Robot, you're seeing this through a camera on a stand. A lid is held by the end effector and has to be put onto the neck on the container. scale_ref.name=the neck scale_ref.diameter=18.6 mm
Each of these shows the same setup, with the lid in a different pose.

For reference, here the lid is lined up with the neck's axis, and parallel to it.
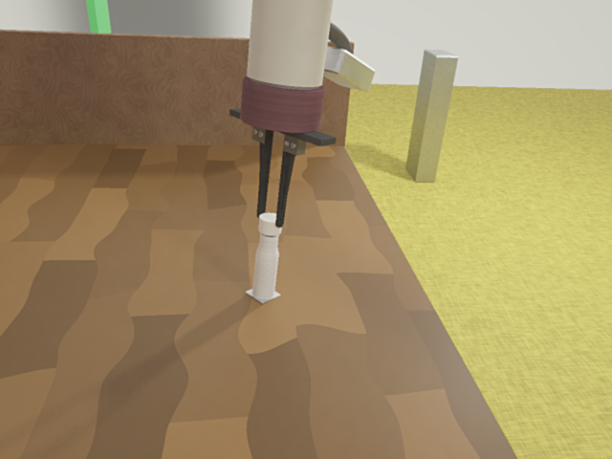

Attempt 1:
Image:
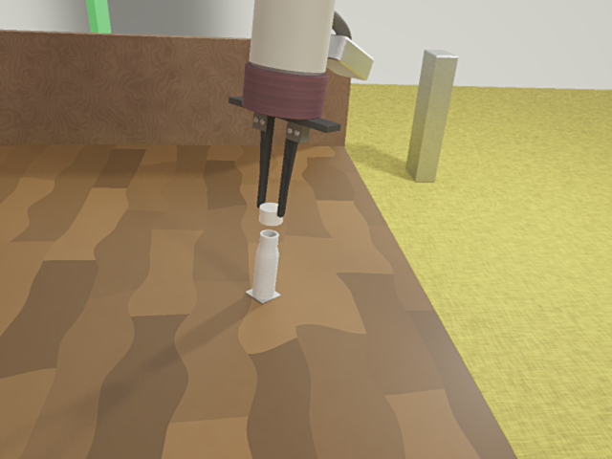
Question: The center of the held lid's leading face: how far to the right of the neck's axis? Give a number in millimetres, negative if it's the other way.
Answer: 0
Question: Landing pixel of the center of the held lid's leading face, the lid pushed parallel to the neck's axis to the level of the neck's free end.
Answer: (269, 235)

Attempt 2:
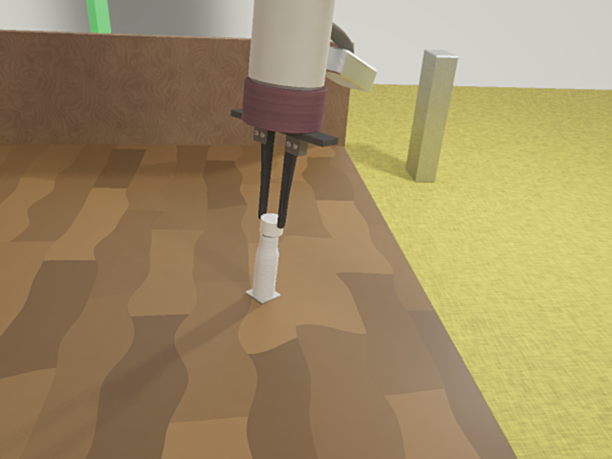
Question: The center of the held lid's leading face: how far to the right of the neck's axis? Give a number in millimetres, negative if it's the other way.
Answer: 1
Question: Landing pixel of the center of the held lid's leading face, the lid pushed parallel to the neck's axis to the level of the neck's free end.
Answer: (270, 234)

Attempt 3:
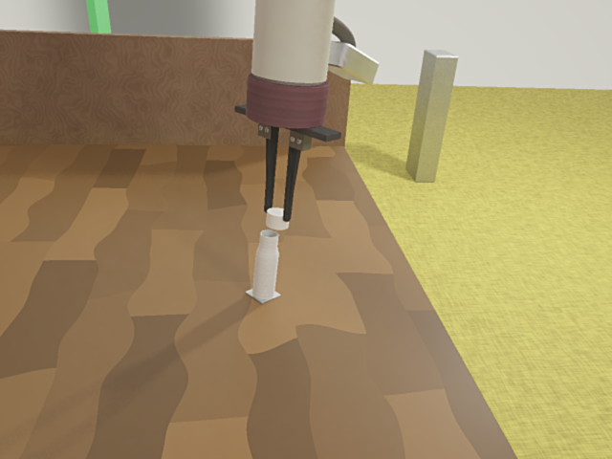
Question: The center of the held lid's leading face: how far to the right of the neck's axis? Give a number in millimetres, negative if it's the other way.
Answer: 6
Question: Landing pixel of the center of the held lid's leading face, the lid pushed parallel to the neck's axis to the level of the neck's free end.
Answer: (276, 231)

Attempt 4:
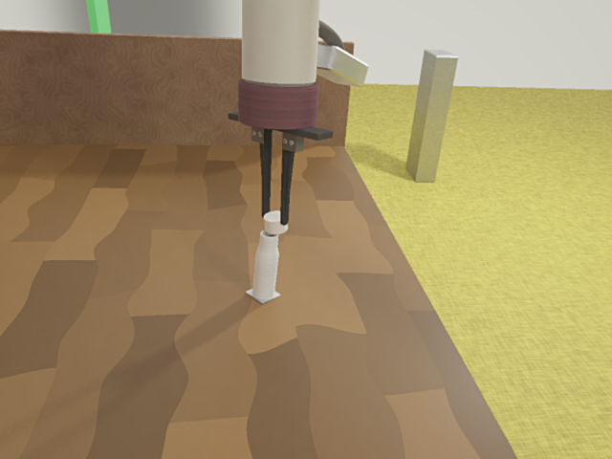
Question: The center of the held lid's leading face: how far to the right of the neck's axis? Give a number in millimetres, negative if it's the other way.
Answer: 6
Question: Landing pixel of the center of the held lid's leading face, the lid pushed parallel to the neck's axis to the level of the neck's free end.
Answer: (276, 231)

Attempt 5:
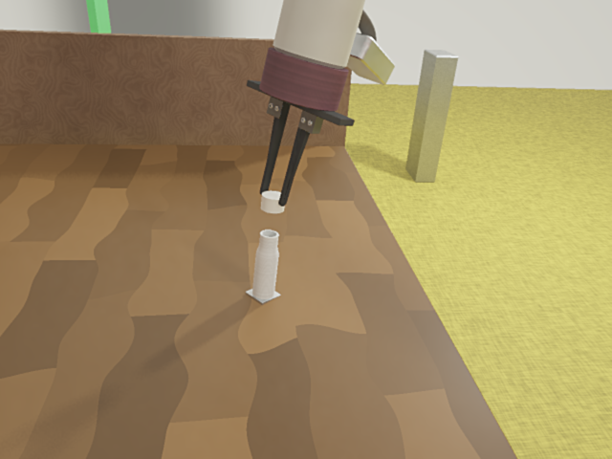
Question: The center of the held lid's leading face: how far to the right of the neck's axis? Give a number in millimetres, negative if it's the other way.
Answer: 0
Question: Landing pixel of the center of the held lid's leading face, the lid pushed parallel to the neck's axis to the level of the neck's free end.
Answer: (269, 233)
